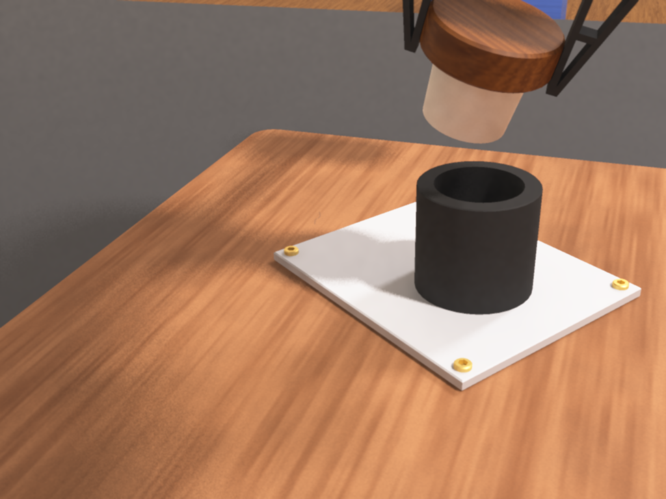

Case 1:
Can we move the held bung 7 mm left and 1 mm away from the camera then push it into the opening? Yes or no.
No. That move goes the wrong way. Swing the held bung's top 14° left and 12° away from the camera, pivoting on its bottom. Shift the held bung 7 mm right and 1 mm away from the camera. Then push it straight in.

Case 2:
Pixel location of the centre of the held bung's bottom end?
(463, 118)

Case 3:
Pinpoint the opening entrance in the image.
(478, 183)

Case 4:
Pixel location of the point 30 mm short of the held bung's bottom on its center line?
(490, 41)

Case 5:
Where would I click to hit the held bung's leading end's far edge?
(467, 98)

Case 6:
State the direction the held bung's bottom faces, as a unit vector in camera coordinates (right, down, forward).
[-0.18, 0.73, 0.66]

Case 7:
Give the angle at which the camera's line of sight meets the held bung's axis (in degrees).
60°

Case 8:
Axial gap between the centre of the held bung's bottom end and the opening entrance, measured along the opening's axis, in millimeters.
25 mm

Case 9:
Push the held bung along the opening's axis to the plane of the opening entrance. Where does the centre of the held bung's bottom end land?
(460, 184)
